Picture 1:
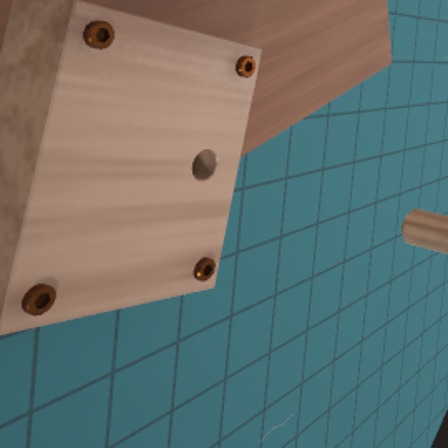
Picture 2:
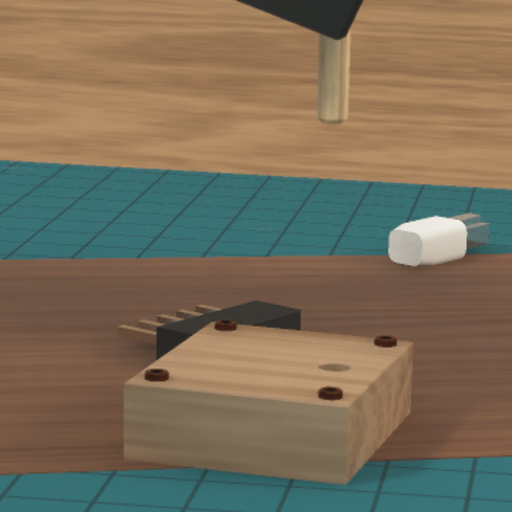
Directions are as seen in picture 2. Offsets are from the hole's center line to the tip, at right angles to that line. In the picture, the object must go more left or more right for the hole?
More right

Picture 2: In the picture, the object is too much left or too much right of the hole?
Too much left

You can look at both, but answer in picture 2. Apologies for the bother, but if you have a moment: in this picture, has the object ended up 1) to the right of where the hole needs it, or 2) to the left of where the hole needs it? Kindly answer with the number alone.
2

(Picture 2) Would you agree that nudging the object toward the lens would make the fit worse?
Yes

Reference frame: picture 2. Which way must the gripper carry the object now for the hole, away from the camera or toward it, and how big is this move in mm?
Away from the camera, 1 mm.
